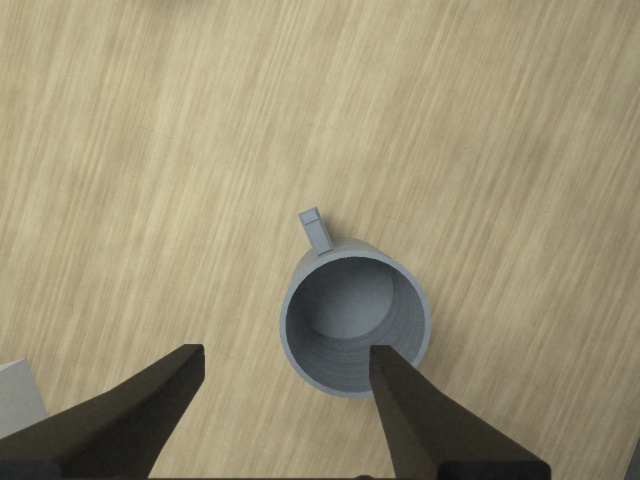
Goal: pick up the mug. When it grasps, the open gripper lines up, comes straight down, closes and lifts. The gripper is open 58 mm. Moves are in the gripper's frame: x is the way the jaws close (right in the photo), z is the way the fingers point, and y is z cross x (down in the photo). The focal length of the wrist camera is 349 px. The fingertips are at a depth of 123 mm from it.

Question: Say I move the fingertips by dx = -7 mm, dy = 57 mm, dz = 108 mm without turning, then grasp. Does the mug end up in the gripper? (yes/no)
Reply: no
